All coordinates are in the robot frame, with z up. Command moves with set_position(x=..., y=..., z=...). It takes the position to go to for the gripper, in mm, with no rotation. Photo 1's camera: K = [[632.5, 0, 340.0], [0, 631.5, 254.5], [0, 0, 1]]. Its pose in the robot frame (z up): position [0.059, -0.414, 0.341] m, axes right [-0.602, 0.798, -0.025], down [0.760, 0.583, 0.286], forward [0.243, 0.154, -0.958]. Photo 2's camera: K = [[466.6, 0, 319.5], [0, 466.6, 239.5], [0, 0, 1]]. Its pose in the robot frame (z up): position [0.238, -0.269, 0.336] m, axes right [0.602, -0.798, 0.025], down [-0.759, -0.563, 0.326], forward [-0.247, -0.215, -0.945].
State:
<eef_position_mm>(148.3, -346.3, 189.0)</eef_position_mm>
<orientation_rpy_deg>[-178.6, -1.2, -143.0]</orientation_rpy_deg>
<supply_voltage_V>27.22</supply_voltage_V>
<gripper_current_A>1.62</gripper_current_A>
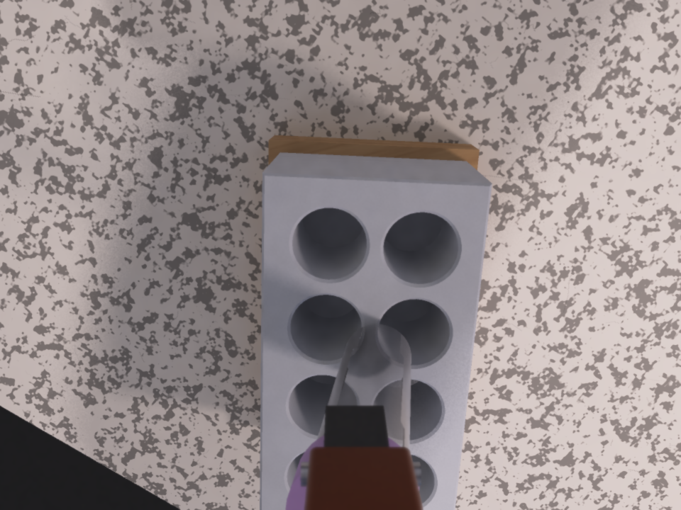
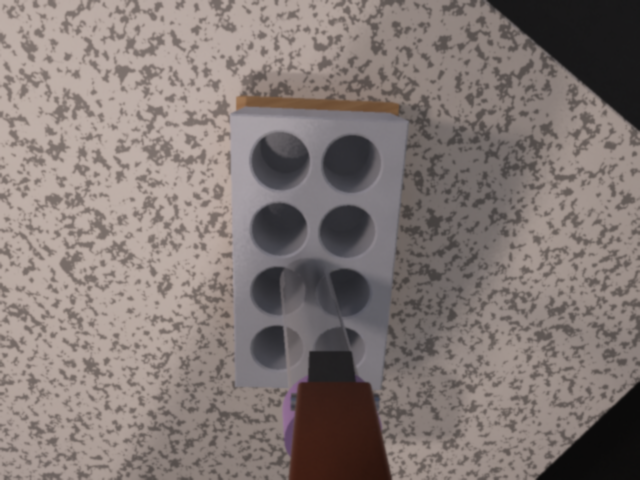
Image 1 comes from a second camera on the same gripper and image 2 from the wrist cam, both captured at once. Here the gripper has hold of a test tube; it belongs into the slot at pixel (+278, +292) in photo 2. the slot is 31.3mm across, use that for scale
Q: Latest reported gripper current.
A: 1.62 A
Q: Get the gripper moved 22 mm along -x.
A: set_position(x=126.3, y=-346.3, z=189.0)
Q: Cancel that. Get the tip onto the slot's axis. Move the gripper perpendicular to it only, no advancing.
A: set_position(x=131.8, y=-339.3, z=189.0)
